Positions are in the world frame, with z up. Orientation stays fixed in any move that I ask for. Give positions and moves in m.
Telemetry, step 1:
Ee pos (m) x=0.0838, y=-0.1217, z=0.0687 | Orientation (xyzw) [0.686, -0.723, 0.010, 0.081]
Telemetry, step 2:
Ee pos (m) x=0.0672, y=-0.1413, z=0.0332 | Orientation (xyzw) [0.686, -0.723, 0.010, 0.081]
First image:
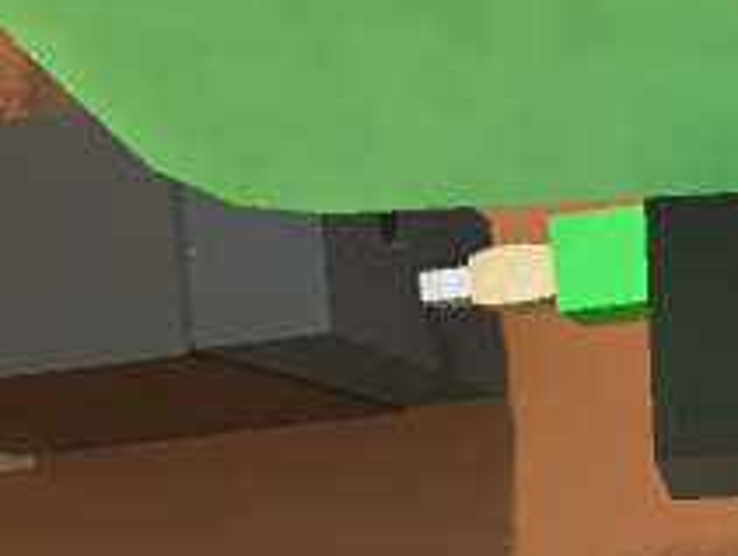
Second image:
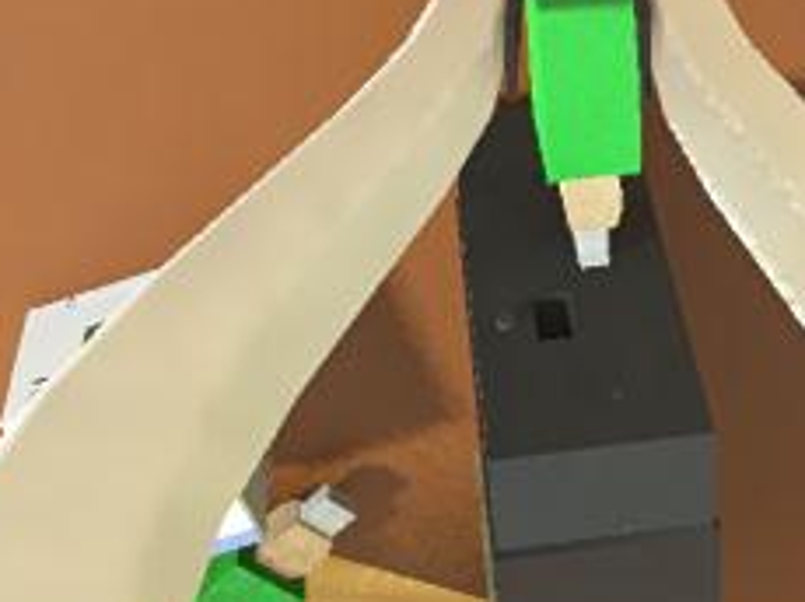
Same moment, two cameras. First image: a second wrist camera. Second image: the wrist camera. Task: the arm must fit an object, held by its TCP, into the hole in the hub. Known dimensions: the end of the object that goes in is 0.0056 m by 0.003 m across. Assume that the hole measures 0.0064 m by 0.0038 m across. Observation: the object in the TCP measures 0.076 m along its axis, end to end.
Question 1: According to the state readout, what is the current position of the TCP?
x=0.0672, y=-0.1413, z=0.0332
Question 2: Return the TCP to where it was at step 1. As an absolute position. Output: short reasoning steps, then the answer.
Now at x=0.0672, y=-0.1413, z=0.0332
Move by x=0.0166, y=0.0196, z=0.0355
x: 0.0672 + 0.0166 = 0.0838
y: -0.1413 + 0.0196 = -0.1217
z: 0.0332 + 0.0355 = 0.0687
Final answer: x=0.0838, y=-0.1217, z=0.0687
